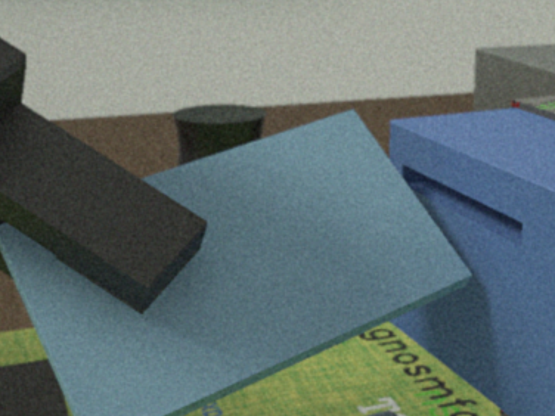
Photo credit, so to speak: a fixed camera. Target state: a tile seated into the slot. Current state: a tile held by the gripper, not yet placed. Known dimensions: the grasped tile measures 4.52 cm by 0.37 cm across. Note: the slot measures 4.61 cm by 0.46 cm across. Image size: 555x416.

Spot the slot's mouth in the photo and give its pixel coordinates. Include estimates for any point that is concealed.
(456, 201)
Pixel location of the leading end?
(408, 192)
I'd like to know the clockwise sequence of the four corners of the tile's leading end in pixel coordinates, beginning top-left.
(353, 109), (472, 274), (467, 284), (350, 120)
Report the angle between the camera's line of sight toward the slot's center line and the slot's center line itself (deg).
60
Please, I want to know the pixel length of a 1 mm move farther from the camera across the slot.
2.5
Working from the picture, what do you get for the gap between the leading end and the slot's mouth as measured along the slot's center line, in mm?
7.0
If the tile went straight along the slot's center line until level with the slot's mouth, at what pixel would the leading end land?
(437, 188)
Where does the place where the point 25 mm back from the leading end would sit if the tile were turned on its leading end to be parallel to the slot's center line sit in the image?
(294, 208)
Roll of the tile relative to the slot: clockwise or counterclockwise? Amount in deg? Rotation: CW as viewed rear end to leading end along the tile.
37 degrees clockwise
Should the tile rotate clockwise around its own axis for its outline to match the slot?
no
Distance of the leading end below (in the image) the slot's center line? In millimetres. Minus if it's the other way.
-3.1
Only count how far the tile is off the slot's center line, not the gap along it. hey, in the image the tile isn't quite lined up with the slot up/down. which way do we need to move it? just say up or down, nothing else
down
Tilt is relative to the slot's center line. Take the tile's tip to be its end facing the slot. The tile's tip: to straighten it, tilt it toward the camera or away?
Toward, by 2°.
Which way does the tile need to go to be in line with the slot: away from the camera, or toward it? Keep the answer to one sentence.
It needs to go toward the camera.
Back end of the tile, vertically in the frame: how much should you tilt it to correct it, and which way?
12°, up
